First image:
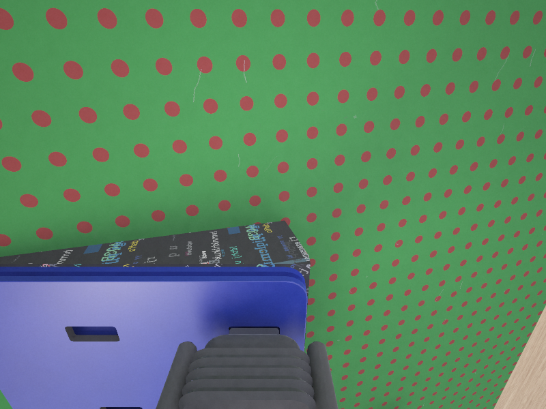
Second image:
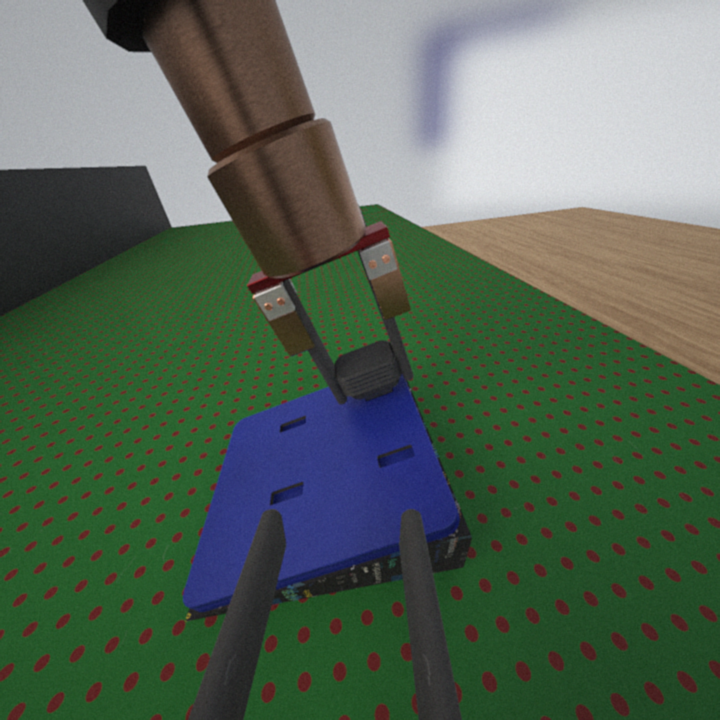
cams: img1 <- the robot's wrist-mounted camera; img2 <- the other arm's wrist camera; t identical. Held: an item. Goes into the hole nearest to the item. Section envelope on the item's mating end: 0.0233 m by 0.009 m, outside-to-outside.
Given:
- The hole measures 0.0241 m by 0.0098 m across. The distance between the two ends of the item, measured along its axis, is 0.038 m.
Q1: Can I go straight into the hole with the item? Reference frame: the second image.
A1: Yes. It's lined up and straight, so push it straight in.
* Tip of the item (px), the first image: (254, 334)
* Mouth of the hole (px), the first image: (254, 334)
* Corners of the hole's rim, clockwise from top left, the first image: (228, 326), (279, 326), (279, 341), (229, 341)
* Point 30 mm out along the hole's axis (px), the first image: (249, 402)
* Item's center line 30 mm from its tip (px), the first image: (249, 402)
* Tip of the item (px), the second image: (378, 392)
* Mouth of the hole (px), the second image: (378, 392)
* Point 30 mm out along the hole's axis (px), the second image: (366, 365)
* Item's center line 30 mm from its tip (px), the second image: (366, 365)
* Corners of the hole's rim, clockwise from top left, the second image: (364, 393), (391, 384), (393, 391), (365, 401)
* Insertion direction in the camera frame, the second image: [0.34, 0.75, 0.57]
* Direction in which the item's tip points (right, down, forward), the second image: [0.34, 0.75, 0.57]
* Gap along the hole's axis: 0 mm
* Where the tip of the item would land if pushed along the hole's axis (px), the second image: (378, 392)
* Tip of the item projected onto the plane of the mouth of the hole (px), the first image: (254, 334)
